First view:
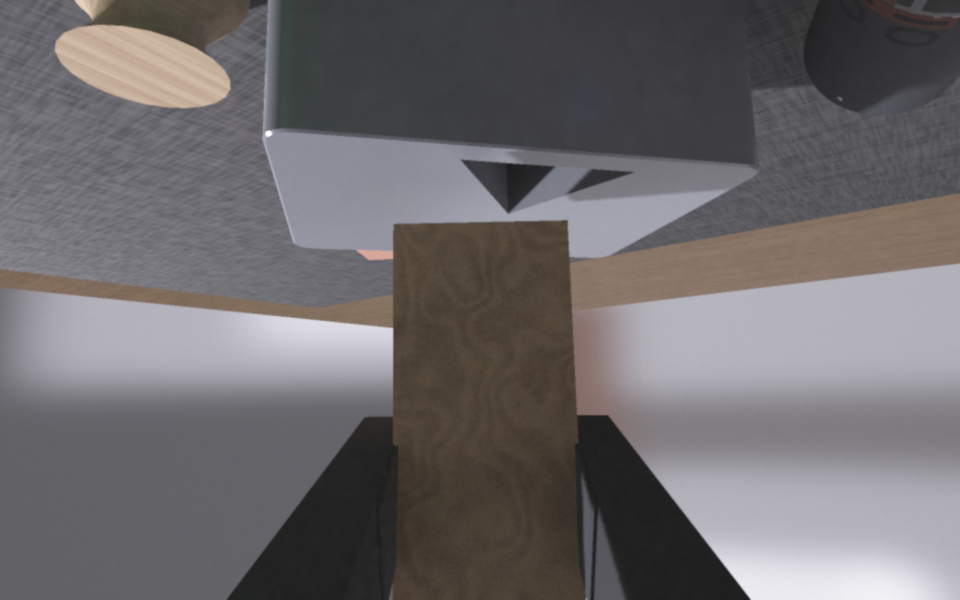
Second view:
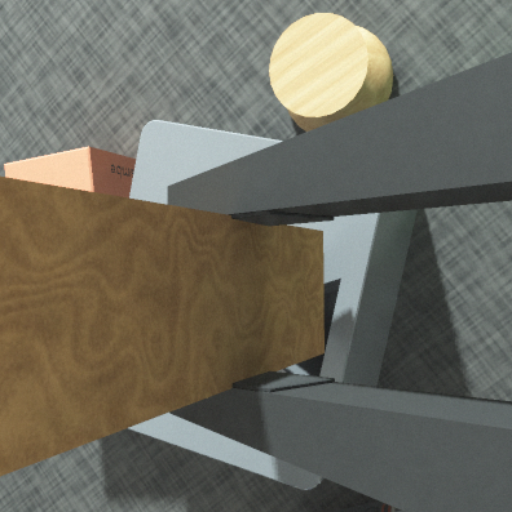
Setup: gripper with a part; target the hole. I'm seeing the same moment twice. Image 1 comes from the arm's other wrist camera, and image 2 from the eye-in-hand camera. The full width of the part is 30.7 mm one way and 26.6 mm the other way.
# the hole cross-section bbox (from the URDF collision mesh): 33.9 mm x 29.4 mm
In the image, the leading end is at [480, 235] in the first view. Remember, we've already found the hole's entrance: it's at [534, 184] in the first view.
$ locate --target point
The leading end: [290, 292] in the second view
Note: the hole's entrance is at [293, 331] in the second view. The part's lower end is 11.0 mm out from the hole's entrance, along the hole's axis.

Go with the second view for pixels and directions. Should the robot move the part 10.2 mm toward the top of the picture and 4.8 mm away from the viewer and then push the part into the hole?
Not yet. That move goes the wrong way. Twist the part 13° clockwise, as seen from its back end. Shift the part 10.2 mm toward the bottom of the picture and 4.8 mm away from the viewer. Then push it straight in.
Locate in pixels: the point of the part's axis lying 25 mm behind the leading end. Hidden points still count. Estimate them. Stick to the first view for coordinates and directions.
[483, 367]
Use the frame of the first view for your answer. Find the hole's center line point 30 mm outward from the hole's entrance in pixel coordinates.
[540, 335]
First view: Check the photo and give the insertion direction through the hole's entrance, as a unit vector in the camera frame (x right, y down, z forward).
[-0.02, -0.99, 0.17]
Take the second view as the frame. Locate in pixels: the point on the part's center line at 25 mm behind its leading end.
[253, 295]
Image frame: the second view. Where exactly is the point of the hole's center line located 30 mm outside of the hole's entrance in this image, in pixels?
[251, 341]
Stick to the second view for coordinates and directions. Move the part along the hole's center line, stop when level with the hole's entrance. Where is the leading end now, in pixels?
[303, 290]
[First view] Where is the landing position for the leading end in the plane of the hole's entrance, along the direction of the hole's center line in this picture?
[479, 180]
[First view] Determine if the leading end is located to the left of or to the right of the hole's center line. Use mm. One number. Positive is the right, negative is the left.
-10.7
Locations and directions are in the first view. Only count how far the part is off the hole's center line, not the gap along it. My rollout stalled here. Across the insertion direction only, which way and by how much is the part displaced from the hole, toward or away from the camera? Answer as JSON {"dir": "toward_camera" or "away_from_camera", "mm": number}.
{"dir": "toward_camera", "mm": 3.6}
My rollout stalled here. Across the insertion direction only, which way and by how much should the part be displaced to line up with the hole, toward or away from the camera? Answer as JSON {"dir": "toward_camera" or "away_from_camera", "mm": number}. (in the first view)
{"dir": "away_from_camera", "mm": 3.6}
